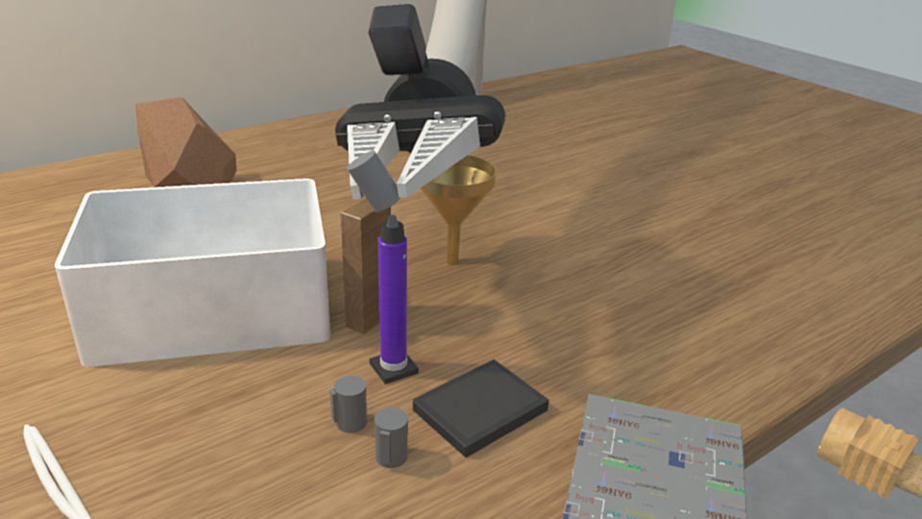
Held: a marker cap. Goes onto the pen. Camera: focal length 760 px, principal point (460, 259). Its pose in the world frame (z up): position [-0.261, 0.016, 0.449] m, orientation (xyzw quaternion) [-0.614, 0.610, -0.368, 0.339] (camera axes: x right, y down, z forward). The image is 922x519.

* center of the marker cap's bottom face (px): (388, 202)
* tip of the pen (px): (392, 216)
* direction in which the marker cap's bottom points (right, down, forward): [0.49, 0.78, 0.40]
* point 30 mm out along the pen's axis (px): (392, 169)
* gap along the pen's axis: 15.4 mm
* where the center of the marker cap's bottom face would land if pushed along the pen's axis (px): (388, 226)
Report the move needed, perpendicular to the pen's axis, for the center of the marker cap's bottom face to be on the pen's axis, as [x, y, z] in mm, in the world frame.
[13.4, -1.4, 0.0]
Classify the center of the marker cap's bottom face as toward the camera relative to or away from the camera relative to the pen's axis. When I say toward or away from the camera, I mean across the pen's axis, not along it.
toward
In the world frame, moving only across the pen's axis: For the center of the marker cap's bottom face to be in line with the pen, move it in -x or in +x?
+x
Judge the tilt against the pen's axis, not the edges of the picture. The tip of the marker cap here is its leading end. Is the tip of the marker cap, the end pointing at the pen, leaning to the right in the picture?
Yes
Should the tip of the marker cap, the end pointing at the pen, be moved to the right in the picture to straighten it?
No
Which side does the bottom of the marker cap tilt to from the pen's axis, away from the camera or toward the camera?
toward
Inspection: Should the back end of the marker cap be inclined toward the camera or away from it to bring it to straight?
The back end should be inclined 6° toward the camera.
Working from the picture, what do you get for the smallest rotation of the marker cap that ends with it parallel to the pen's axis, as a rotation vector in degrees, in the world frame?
[31, -3, 0]
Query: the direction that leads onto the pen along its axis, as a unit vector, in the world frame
[0.00, 0.00, -1.00]
